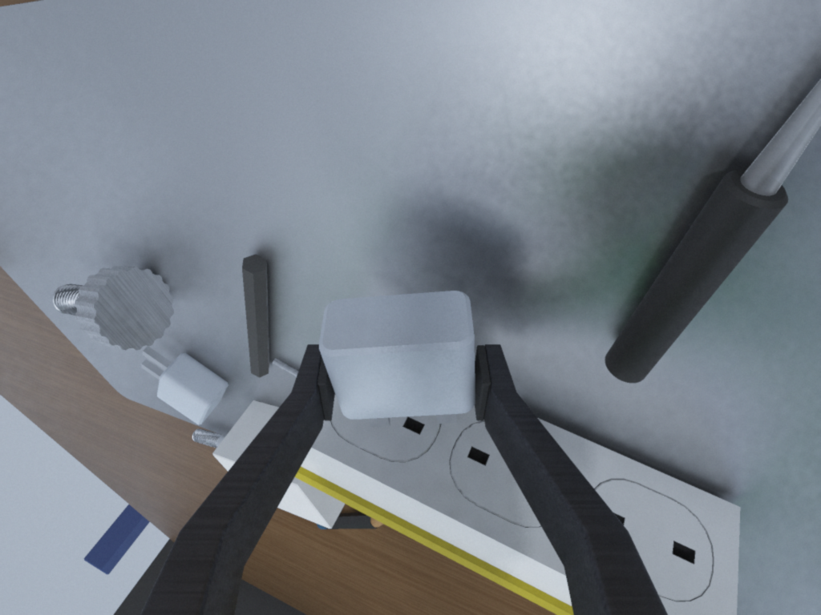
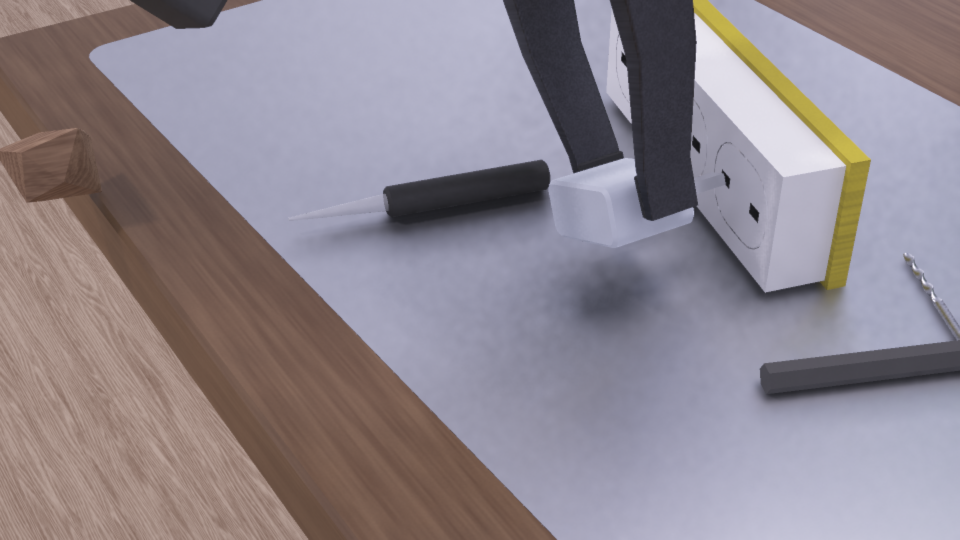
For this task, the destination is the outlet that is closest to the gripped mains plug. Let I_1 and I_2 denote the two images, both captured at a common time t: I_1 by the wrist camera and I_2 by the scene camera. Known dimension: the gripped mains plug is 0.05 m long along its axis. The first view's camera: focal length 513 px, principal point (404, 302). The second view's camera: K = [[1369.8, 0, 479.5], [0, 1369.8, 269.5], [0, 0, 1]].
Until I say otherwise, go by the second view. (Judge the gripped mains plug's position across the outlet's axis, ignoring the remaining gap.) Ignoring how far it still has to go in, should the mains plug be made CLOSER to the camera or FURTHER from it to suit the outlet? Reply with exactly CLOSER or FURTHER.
CLOSER
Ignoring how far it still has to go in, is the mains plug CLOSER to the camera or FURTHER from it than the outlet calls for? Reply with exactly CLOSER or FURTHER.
FURTHER
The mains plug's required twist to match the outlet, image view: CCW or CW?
CW
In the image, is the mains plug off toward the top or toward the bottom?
Top
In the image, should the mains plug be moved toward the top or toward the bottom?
Bottom
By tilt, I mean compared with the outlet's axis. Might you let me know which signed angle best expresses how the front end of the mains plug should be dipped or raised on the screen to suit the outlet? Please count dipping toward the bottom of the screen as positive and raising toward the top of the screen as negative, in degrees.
+6°
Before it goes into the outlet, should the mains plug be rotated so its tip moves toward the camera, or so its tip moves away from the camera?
It should be rotated so its tip moves toward the camera.
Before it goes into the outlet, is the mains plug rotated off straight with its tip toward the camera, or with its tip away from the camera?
It's rotated with its tip away from the camera.
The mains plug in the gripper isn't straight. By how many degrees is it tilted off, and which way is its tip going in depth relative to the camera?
10°, tip away from the camera
